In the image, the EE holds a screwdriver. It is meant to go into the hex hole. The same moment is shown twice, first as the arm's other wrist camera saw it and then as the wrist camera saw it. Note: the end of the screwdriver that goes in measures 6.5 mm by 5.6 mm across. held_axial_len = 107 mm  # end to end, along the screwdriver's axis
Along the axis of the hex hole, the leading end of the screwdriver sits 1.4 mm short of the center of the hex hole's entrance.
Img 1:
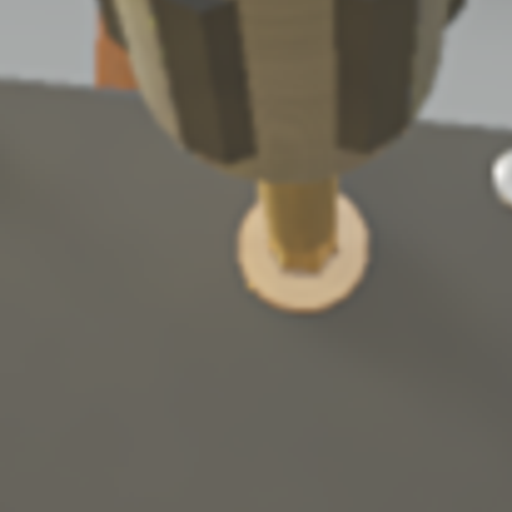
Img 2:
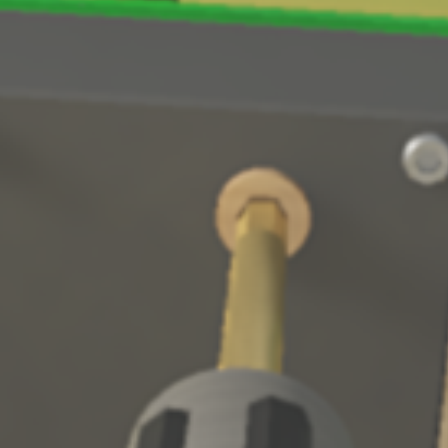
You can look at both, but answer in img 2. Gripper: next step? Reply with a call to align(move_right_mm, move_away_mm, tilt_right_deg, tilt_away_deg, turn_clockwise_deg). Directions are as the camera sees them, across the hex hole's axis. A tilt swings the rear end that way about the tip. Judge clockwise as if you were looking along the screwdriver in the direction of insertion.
align(0.0, 0.0, 0, 0, 3)
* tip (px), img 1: (303,243)
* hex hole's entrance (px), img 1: (303,246)
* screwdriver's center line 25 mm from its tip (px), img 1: (298,173)
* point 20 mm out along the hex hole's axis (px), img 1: (299,192)
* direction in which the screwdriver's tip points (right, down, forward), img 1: [0.01, 0.32, 0.95]
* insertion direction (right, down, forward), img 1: [0.01, 0.32, 0.95]
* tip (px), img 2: (263,223)
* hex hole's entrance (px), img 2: (263,219)
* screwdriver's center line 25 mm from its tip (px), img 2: (256,304)
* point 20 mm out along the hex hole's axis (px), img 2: (257,282)
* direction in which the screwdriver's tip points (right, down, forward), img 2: [0.00, -0.53, 0.85]
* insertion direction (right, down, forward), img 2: [0.00, -0.53, 0.85]
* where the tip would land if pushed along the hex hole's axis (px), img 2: (263,219)
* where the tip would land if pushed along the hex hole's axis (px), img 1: (303,246)
